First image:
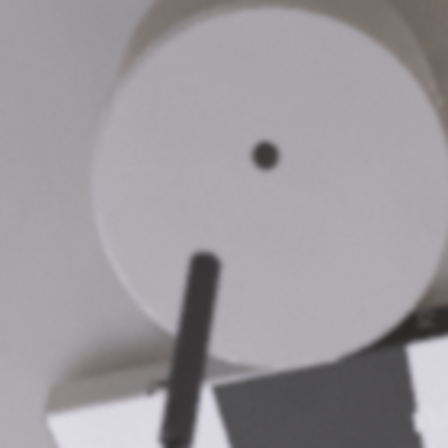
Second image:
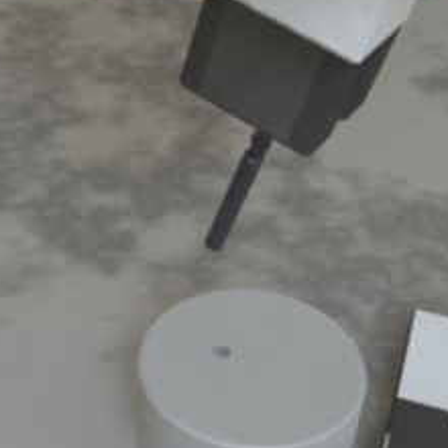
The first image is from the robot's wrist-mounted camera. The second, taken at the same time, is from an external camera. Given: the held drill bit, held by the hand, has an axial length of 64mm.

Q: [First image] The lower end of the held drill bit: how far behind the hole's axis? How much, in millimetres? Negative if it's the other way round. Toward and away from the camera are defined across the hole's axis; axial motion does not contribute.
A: -0.2
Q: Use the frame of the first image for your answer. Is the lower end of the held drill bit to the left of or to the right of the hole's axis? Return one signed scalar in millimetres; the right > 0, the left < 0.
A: -7.4
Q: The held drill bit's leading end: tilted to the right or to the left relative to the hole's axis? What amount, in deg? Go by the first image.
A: Right, 4 degrees
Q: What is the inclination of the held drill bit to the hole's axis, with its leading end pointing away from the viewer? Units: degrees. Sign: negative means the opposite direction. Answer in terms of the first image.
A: -19
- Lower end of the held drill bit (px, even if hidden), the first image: [206, 261]
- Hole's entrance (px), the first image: [265, 156]
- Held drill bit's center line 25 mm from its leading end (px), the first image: [179, 419]
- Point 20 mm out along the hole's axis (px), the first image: [265, 211]
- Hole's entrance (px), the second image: [221, 351]
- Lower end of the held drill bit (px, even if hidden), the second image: [213, 244]
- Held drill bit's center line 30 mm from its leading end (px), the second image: [256, 149]
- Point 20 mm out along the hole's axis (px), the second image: [227, 289]
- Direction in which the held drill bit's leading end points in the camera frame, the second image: [-0.23, 0.58, 0.78]
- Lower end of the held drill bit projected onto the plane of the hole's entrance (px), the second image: [204, 367]
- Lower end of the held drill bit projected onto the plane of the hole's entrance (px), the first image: [215, 150]
